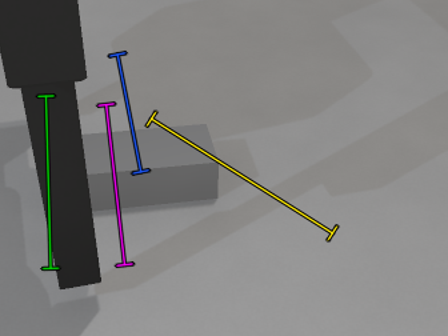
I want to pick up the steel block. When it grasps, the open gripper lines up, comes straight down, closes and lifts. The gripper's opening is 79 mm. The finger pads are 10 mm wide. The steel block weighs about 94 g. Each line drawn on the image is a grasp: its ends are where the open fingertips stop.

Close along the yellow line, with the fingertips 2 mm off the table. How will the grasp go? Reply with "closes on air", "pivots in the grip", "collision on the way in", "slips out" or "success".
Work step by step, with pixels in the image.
Open fingertips: (151, 118) and (332, 233)
Way in: clear.
The fingers overlap it by 11 mm from their tips.
They meet a corner or a slope.
That's too steep for friction to hold.
Answer: slips out
